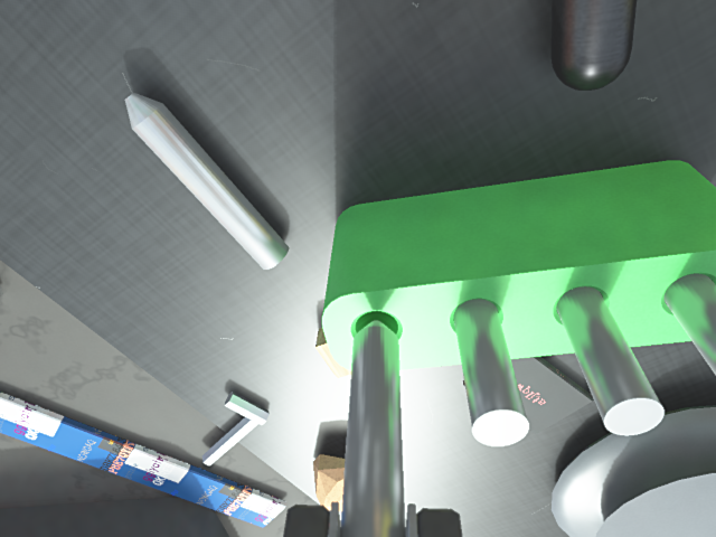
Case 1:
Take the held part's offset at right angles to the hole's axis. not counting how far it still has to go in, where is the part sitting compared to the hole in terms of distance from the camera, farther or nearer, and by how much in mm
nearer, 3.8 mm
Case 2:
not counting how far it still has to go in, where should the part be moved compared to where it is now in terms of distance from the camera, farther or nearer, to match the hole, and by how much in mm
farther, 3.8 mm
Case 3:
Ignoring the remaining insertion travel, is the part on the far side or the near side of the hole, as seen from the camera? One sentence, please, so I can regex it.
It is on the near side.
